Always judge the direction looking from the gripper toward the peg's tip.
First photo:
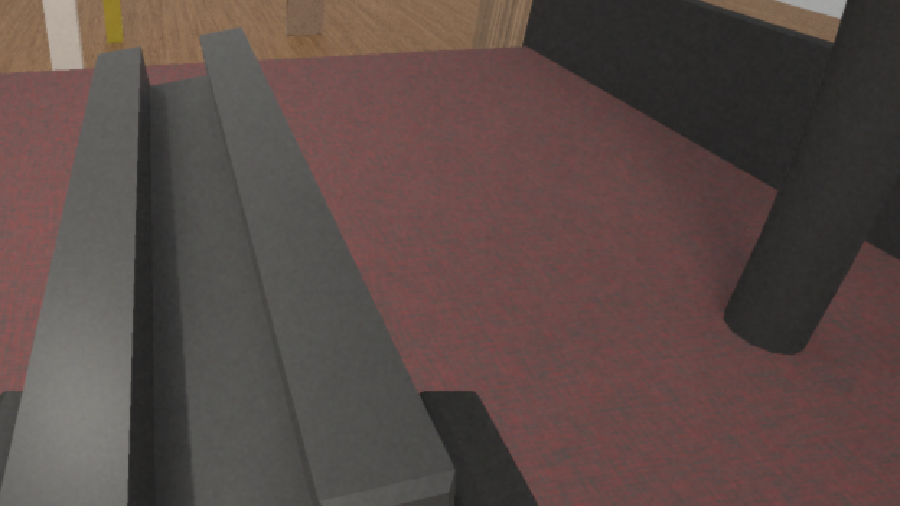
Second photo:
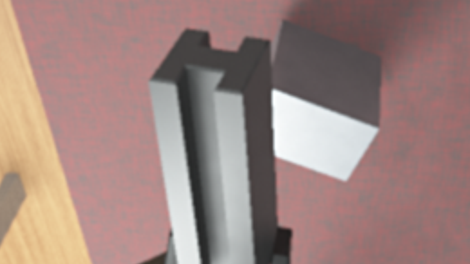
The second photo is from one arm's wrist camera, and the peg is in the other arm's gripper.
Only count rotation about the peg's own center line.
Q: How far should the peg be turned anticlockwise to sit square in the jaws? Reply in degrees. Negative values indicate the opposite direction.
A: -9
